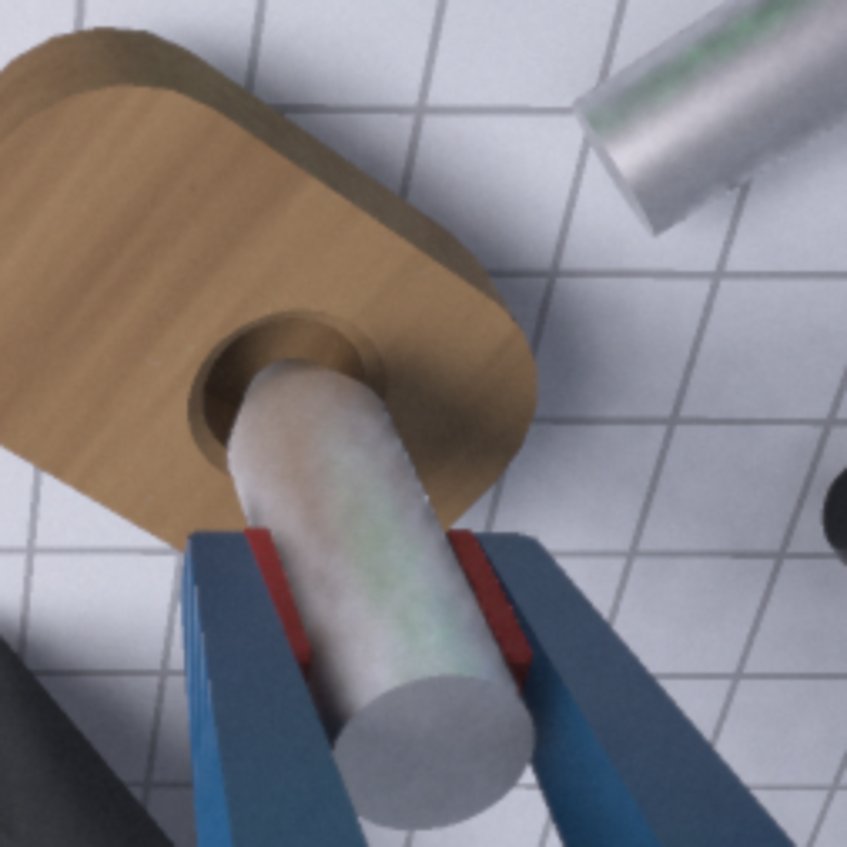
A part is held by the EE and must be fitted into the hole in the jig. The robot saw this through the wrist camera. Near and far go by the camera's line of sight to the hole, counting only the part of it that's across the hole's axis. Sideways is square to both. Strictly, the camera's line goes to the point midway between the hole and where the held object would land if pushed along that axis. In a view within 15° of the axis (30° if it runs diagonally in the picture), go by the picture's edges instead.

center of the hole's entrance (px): (286, 400)
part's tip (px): (290, 398)
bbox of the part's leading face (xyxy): [244, 357, 336, 438]
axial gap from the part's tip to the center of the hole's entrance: 1.3 mm
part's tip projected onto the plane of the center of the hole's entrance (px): (287, 391)
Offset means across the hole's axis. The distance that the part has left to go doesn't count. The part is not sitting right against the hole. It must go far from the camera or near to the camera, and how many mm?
Far from the camera, by 0.8 mm.
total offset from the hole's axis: 0.9 mm
